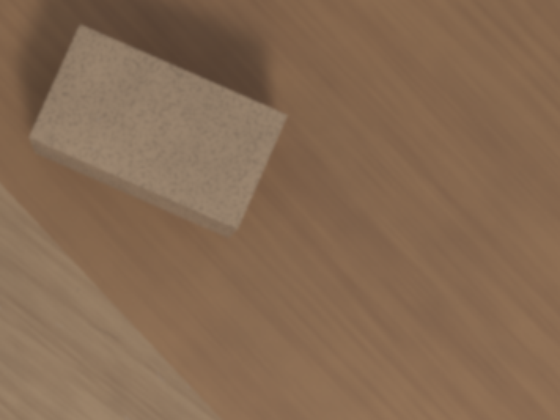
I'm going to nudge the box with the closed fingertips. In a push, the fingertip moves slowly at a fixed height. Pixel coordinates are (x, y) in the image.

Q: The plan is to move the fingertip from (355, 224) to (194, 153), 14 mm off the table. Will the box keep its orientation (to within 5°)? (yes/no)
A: yes

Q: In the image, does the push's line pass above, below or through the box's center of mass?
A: Through it

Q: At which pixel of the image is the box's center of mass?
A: (156, 134)

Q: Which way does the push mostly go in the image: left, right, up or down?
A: left
